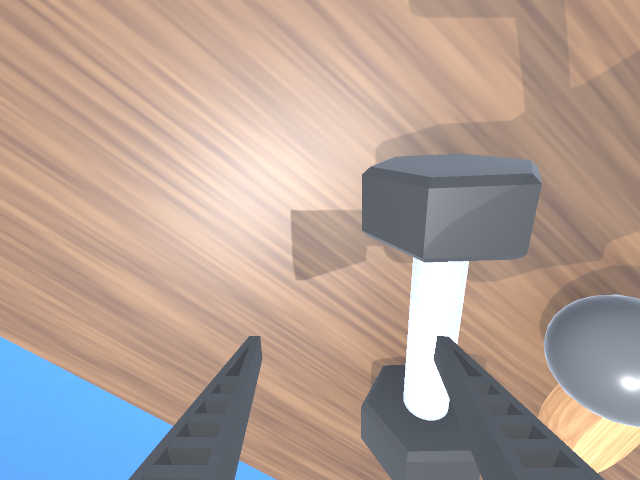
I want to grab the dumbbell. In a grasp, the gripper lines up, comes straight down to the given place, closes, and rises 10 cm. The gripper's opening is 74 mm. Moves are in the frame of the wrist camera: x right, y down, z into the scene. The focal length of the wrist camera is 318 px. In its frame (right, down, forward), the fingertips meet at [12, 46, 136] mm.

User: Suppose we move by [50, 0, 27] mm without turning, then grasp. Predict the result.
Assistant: It's held firmly, and lifts cleanly.

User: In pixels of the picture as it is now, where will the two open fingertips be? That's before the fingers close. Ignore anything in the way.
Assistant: [369, 329] and [514, 329]

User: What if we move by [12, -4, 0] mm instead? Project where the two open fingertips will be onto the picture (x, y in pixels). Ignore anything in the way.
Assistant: [288, 339] and [462, 339]

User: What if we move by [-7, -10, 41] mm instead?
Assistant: [262, 304] and [396, 304]

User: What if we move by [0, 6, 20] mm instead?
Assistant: [269, 345] and [420, 345]

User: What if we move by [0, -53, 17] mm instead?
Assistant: [267, 225] and [422, 225]
